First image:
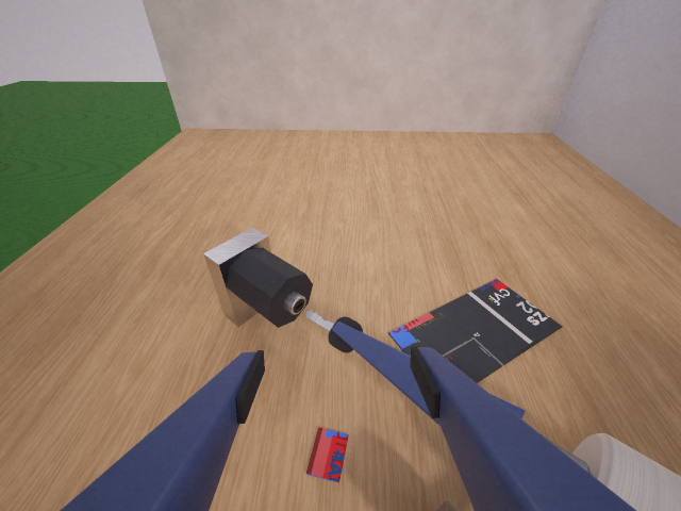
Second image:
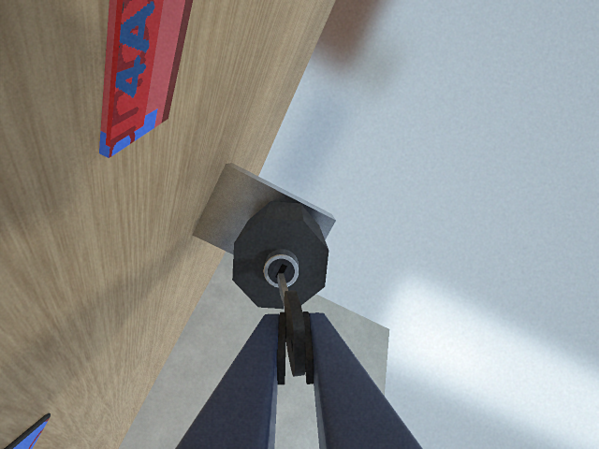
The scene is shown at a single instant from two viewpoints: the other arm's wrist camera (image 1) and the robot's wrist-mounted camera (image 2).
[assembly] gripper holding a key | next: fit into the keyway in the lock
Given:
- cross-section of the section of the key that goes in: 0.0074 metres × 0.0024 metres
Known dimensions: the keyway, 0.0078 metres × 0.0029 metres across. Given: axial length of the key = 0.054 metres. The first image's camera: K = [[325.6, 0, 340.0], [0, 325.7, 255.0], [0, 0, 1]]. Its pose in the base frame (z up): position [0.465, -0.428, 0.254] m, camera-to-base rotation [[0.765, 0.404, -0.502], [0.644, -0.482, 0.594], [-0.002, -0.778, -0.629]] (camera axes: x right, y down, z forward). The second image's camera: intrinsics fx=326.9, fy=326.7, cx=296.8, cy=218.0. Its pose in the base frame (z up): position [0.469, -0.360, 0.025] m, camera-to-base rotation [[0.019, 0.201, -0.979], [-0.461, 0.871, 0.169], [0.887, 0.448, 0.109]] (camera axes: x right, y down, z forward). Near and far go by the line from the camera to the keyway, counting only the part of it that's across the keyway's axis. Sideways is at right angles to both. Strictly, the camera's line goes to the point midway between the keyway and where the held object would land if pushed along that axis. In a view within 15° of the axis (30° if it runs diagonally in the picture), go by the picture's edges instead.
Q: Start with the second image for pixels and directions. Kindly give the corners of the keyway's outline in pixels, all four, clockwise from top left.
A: (282, 263), (287, 266), (280, 279), (275, 277)
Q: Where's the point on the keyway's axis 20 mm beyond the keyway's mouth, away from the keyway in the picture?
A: (279, 288)
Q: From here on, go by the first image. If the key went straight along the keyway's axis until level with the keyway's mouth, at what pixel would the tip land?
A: (298, 306)
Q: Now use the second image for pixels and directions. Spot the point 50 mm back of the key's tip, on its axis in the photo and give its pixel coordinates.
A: (297, 345)
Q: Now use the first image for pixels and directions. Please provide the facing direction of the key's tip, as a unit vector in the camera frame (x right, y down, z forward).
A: [-0.75, -0.29, 0.60]
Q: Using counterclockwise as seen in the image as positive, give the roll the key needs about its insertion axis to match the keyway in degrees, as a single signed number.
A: -28.4
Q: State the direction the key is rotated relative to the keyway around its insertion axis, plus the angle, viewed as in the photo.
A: counterclockwise, 28.4°
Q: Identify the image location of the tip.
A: (307, 312)
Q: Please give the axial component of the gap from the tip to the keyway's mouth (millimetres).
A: 10.2 mm
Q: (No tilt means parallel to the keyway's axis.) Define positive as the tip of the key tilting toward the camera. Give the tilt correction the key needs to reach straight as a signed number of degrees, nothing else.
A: 8.0
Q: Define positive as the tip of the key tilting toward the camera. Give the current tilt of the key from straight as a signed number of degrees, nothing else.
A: -8.0
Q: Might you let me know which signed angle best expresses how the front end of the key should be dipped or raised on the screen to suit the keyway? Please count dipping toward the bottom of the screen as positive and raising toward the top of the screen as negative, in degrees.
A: -3.6°
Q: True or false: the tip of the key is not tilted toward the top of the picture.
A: True
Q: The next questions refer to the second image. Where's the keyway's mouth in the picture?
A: (281, 271)
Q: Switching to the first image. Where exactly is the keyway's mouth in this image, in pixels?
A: (299, 305)
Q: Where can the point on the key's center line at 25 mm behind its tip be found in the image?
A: (328, 325)
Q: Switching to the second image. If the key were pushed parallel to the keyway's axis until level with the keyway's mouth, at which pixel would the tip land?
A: (280, 270)
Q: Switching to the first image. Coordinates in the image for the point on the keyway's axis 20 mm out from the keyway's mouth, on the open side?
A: (316, 317)
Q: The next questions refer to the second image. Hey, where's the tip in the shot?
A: (280, 278)
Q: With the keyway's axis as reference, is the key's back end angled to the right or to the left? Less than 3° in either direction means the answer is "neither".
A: Right
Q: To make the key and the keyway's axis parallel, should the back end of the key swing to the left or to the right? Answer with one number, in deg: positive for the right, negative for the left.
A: -8.4
